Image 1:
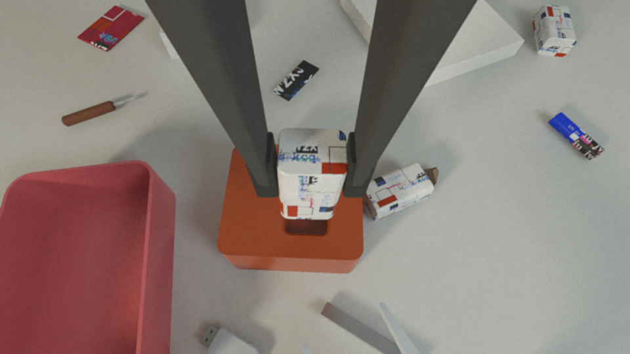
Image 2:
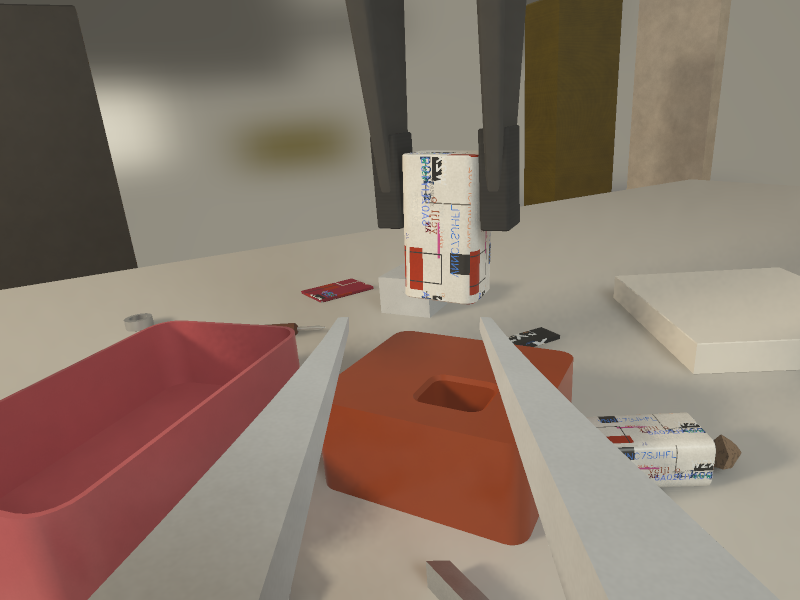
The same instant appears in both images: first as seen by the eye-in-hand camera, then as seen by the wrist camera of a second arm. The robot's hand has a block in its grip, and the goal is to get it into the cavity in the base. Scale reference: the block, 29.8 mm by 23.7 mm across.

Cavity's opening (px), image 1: (306, 216)
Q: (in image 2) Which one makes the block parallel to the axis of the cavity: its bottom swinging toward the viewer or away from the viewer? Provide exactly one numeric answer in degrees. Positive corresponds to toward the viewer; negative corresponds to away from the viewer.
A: 1
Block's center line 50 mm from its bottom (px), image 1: (312, 155)
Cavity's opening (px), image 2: (456, 391)
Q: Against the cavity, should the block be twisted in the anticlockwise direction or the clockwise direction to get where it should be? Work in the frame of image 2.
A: clockwise
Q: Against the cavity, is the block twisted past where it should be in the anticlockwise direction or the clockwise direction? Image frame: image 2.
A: anticlockwise
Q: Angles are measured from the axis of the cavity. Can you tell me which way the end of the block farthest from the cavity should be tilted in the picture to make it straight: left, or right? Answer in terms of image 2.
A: Left
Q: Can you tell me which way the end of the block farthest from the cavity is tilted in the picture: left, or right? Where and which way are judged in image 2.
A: Right
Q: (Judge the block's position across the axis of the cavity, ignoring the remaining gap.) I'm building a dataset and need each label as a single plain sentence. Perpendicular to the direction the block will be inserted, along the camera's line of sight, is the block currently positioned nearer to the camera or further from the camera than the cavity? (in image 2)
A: It is positioned nearer to the camera.
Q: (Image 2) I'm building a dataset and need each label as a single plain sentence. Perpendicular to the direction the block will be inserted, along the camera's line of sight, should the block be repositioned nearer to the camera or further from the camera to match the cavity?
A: It should be repositioned further from the camera.
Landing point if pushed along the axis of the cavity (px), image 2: (452, 400)
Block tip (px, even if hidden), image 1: (307, 199)
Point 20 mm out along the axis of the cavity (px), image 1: (306, 206)
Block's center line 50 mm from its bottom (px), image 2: (448, 163)
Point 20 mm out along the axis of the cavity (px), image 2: (454, 350)
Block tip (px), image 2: (447, 292)
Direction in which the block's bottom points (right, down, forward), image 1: [-0.05, 0.44, 0.90]
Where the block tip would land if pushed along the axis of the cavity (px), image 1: (308, 226)
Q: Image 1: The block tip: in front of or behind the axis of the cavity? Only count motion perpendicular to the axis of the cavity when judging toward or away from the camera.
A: In front
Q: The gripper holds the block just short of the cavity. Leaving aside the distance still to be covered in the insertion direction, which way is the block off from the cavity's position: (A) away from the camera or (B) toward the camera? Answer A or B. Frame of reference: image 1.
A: B
